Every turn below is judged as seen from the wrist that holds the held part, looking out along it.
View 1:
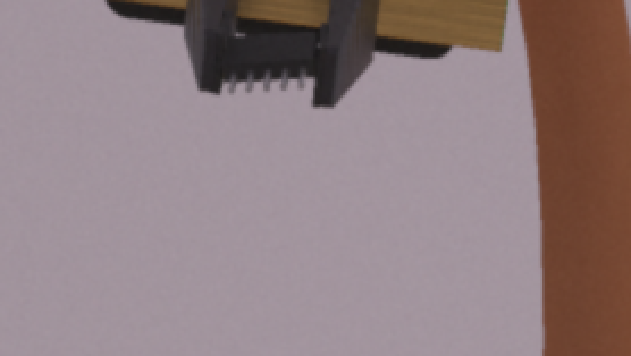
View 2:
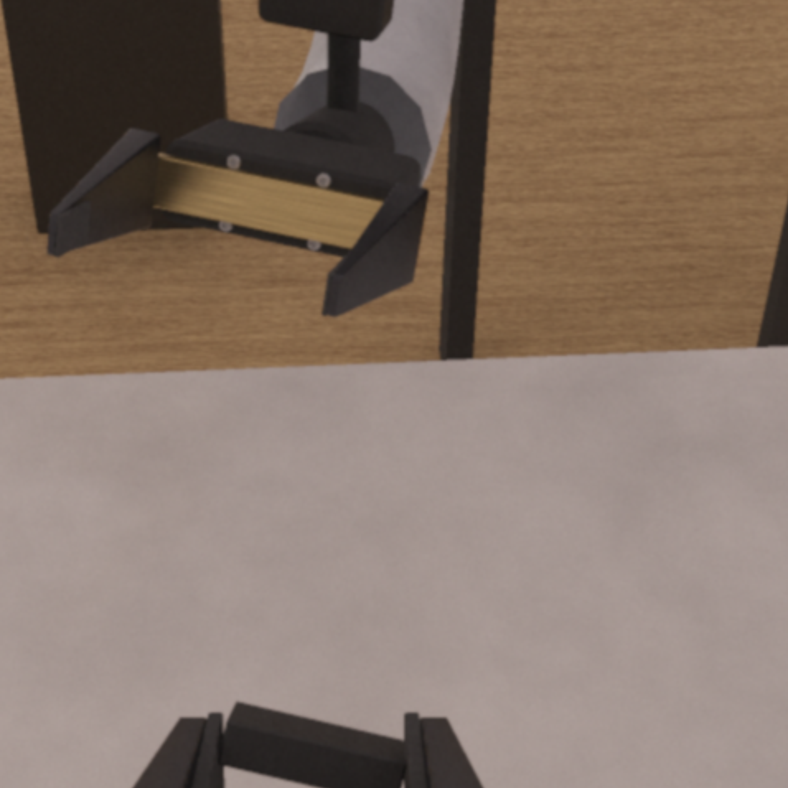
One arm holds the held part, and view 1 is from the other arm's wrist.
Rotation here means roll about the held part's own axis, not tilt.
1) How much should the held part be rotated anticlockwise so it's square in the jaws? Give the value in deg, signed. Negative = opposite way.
+13
